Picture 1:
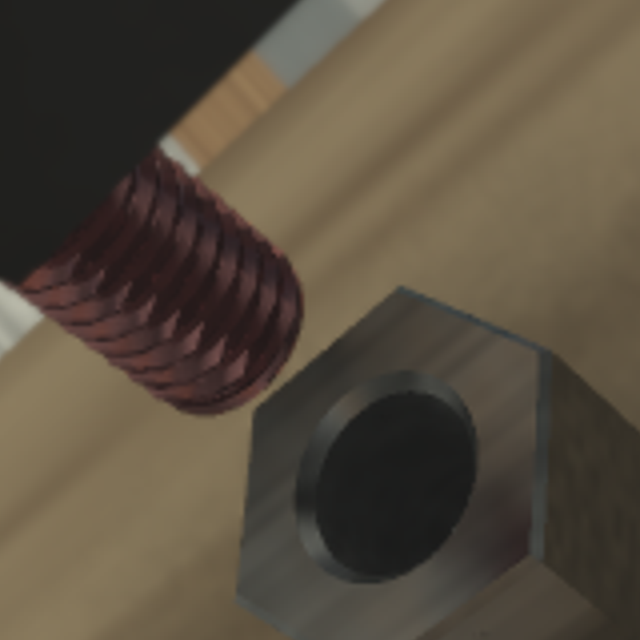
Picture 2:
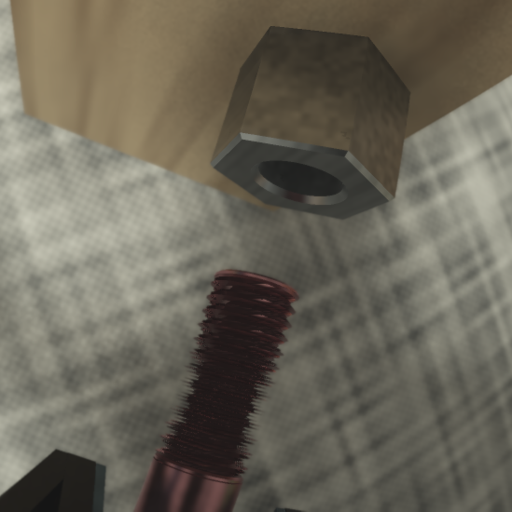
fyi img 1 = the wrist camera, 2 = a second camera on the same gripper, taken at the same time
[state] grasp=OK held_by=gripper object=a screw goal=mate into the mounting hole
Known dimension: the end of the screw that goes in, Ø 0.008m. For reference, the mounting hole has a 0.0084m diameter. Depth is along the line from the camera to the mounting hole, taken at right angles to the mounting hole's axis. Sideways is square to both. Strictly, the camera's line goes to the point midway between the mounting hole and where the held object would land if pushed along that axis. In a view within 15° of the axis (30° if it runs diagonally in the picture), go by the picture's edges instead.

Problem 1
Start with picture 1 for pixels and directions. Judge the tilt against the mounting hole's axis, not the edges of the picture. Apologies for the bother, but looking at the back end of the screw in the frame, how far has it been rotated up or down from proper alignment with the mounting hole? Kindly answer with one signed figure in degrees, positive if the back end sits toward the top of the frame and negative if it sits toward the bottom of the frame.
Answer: +3°
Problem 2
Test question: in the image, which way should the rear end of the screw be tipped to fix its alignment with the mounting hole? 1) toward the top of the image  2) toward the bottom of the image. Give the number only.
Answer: 2
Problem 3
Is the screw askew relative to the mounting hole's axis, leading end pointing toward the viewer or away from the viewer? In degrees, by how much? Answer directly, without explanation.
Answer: 1° away
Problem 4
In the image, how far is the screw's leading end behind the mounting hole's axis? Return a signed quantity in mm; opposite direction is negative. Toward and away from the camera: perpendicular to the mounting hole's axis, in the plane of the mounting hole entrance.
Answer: 1
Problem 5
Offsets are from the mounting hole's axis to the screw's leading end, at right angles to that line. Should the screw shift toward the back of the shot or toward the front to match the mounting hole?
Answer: Toward the front
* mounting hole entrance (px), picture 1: (384, 476)
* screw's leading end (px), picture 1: (228, 331)
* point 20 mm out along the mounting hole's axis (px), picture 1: (66, 254)
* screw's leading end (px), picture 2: (257, 283)
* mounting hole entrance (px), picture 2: (299, 184)
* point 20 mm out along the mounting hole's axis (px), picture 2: (237, 392)
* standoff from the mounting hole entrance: 10 mm
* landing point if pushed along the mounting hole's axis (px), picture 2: (287, 177)
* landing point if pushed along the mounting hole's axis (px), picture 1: (380, 442)
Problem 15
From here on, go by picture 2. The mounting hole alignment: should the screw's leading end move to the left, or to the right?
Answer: right
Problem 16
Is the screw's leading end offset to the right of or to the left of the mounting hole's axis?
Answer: left
